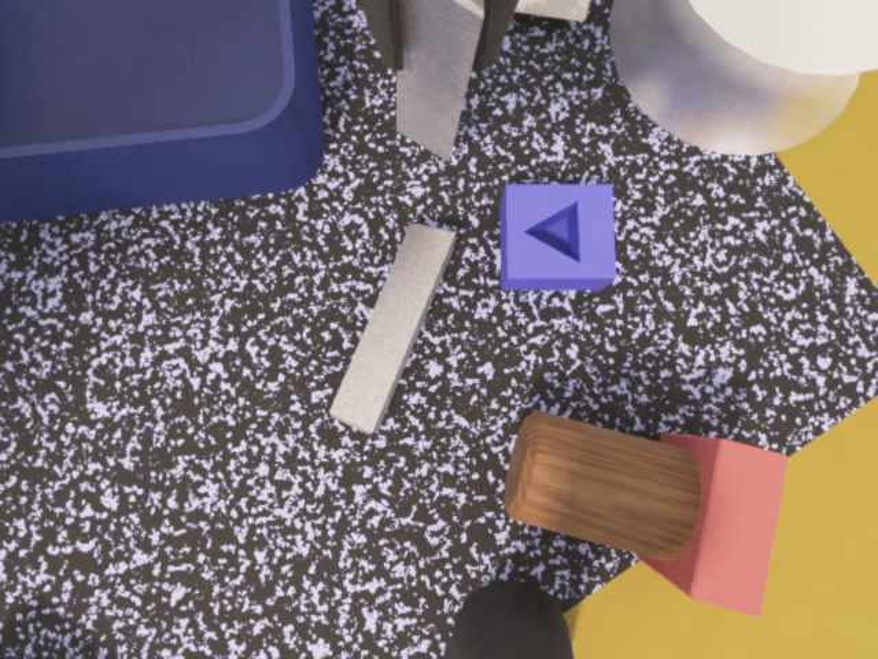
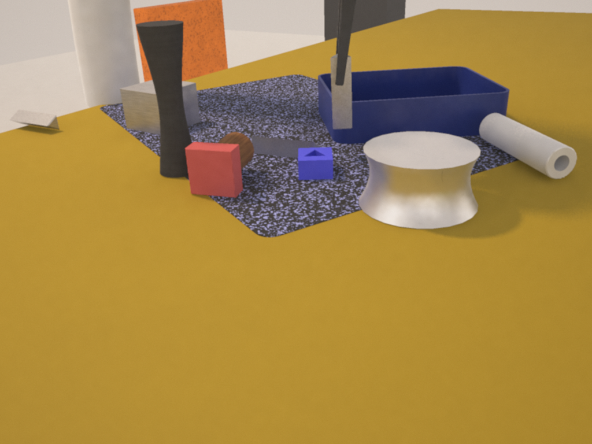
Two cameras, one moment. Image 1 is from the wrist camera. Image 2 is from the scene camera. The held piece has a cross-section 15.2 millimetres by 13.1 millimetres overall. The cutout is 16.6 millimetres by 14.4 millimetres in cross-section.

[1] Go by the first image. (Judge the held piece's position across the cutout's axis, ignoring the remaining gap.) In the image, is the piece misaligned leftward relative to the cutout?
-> Yes
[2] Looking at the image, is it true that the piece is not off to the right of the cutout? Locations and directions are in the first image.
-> Yes
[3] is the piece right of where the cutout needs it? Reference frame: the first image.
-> no
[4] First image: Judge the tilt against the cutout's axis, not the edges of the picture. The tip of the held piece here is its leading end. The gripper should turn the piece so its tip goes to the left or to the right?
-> So the tip goes to the right.
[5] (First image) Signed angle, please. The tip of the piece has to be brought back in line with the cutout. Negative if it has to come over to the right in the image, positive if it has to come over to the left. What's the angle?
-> -4.5°
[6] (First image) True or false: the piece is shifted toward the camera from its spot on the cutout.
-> False
